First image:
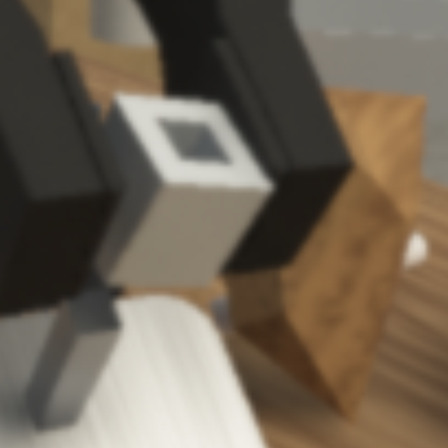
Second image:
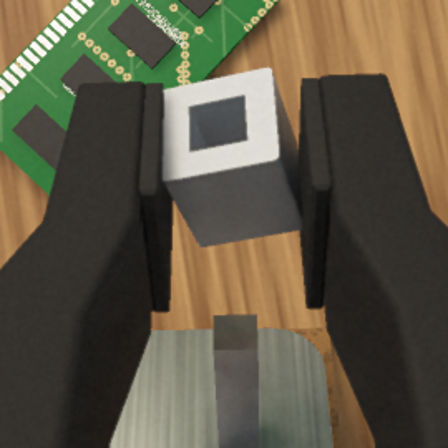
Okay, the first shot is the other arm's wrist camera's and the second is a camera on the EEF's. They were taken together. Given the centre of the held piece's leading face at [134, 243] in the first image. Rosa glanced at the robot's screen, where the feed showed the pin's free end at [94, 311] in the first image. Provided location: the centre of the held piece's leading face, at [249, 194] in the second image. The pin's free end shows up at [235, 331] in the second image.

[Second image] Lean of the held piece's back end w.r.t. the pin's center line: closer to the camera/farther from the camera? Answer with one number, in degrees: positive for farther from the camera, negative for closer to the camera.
-11
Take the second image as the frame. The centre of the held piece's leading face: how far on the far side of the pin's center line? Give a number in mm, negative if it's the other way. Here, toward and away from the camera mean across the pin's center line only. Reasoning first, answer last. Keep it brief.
The second image: leading end at [249, 194], pin at [235, 331]
The first image: leading end at [134, 243], pin at [94, 311]
Let g be the gap along the axis, d the offset away from the second image's camera, and s the offset to the right in the second image
s ≈ 2.4 mm
In the second image it looks 19.0 mm out along the axis: 0.61 g + 0.79 d - 0.01 s = 19.0
In the first image it looks 9.6 mm out along the axis: 0.57 g - 0.65 d - 0.51 s = 9.6
Solving: g = 24.7 mm, d = 5.0 mm
Final answer: 5.0
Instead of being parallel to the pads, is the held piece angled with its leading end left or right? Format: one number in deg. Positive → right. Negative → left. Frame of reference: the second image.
14
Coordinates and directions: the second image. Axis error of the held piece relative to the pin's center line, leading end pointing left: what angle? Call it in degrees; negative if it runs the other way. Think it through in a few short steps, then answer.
Leading end at [249, 194]
10 mm back along its center line: [230, 153]
If it were straight, that would be at [248, 141]
The difference has a component of 18.0 px left
At about 7.55 px/mm, that's 18.0 / 7.55 = 2.4 mm
Its back end leans asin(2.4 / 10) = 14° that way, so its leading end points right
Final answer: -14
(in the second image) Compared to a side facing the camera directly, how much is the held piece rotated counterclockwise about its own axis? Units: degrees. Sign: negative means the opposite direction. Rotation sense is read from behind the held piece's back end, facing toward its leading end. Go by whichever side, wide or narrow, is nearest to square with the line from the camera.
-16
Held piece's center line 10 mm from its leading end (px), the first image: [169, 182]
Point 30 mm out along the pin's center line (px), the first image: [151, 183]
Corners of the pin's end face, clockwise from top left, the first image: [63, 294], [109, 287], [124, 328], [78, 336]
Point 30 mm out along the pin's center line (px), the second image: [231, 192]
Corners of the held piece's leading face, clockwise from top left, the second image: [196, 162], [297, 142], [306, 230], [198, 249]
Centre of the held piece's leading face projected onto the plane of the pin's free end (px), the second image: [250, 307]
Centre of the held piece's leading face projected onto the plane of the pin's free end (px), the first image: [88, 344]
